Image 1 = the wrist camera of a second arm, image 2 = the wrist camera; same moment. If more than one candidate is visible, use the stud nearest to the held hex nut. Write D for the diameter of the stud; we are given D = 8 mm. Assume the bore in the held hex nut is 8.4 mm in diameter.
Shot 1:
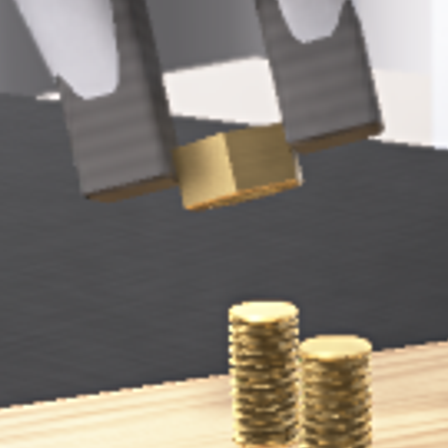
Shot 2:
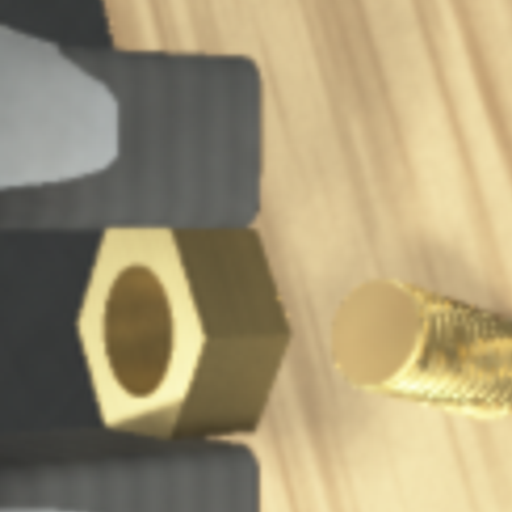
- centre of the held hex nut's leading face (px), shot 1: (244, 197)
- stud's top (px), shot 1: (263, 309)
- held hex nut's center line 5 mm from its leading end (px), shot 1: (234, 153)
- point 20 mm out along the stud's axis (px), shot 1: (258, 131)
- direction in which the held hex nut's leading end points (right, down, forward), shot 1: [0.23, 0.97, 0.04]
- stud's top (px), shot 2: (374, 333)
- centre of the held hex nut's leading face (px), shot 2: (226, 327)
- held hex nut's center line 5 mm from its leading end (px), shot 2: (161, 330)
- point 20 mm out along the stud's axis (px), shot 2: (183, 276)
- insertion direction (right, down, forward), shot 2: [0.70, 0.16, 0.69]
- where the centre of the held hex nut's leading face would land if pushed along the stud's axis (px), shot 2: (337, 358)
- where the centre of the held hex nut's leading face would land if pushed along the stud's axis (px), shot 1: (247, 303)
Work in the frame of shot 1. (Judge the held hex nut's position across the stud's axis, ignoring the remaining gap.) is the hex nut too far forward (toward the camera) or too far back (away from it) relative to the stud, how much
too far back, 2.9 mm
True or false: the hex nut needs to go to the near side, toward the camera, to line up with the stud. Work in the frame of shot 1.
True
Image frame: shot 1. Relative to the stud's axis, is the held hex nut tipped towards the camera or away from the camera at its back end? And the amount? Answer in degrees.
away, 15°
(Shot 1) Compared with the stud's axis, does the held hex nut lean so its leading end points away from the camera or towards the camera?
towards
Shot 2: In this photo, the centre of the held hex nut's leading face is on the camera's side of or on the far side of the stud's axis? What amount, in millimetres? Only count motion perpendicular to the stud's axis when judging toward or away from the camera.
far side, 2.4 mm
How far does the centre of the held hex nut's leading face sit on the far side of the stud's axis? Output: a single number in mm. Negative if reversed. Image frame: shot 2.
2.4
